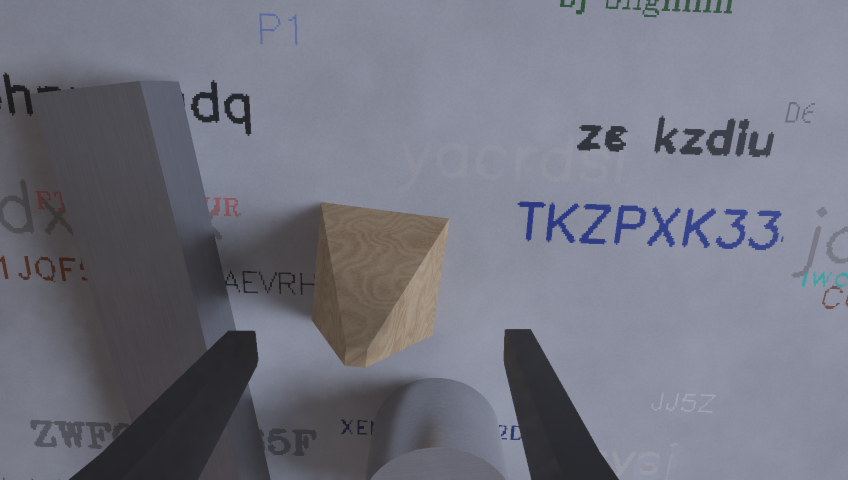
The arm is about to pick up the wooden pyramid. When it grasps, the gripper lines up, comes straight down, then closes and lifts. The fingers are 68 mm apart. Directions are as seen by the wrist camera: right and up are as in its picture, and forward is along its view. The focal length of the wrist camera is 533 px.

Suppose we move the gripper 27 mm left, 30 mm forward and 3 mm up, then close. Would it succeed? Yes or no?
Yes
